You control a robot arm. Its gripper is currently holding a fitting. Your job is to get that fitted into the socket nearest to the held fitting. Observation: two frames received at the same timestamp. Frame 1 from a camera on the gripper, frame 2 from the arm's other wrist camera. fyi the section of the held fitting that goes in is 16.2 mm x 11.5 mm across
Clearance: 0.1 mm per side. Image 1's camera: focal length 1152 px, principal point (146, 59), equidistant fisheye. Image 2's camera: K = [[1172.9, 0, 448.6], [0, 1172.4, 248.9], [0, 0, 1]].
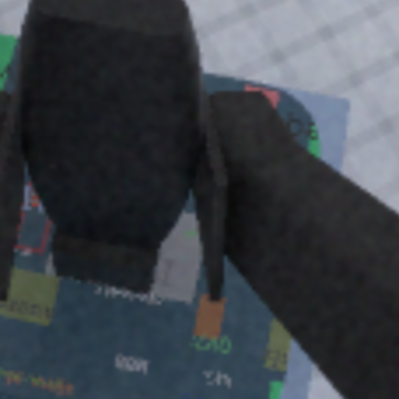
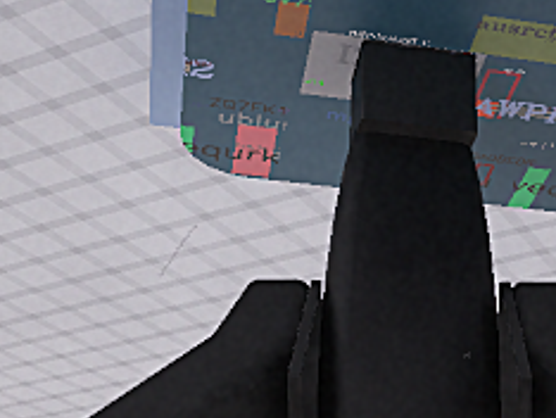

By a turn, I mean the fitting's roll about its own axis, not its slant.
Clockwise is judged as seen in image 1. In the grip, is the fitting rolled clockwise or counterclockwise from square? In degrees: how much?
clockwise, 11°

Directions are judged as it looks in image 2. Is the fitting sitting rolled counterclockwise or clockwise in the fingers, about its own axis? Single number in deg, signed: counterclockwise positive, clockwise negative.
-11

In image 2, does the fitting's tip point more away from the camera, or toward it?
away

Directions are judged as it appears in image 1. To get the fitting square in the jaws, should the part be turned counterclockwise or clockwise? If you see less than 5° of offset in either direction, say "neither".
counterclockwise
